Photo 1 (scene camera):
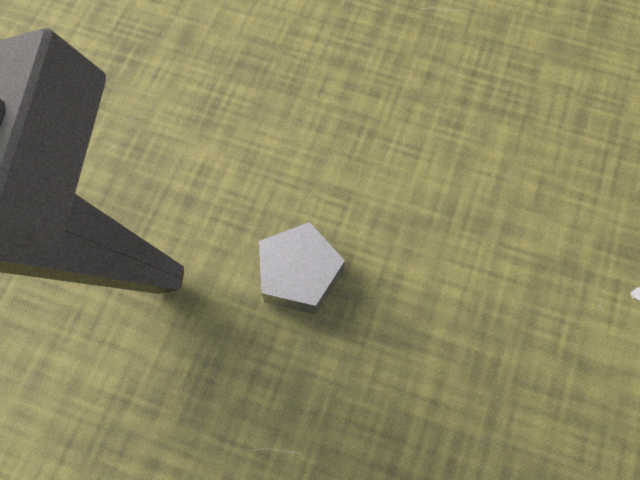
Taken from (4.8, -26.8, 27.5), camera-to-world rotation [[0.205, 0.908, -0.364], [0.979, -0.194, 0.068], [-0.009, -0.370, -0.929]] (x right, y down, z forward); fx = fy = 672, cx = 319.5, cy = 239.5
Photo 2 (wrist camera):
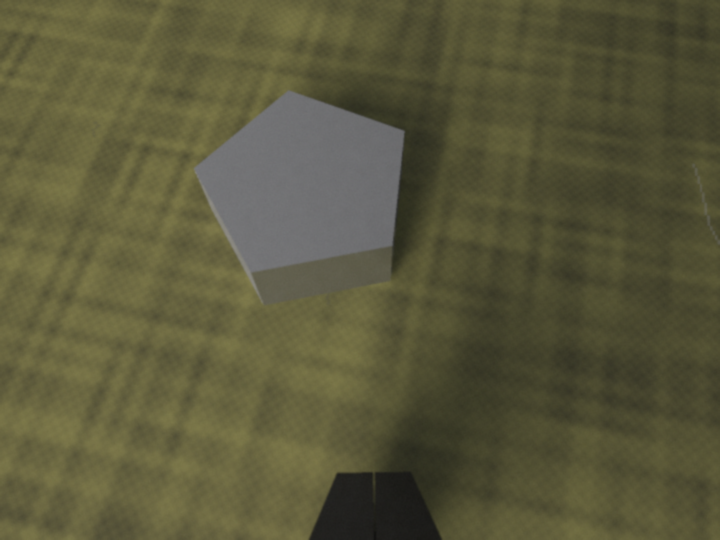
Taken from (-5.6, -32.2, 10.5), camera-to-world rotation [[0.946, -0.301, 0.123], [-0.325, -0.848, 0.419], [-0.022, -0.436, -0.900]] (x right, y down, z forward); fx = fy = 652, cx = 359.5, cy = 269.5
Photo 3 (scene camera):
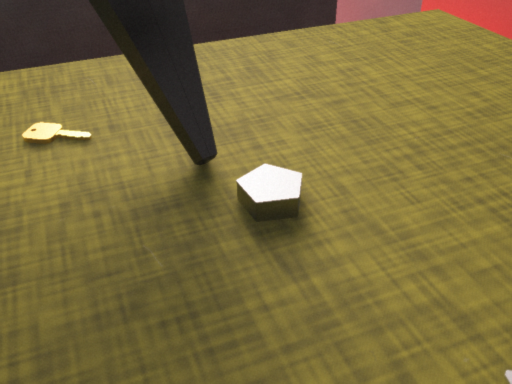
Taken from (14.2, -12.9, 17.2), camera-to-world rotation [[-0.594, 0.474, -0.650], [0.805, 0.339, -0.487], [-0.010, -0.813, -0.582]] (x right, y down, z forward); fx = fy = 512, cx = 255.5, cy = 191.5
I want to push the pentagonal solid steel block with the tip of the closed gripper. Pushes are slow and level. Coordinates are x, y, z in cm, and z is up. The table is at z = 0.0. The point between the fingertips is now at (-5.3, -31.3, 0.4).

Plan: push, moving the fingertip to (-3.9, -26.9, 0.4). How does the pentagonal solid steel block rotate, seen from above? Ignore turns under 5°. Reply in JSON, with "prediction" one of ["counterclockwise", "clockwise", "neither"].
{"prediction": "counterclockwise"}

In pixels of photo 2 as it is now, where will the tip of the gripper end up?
(365, 235)
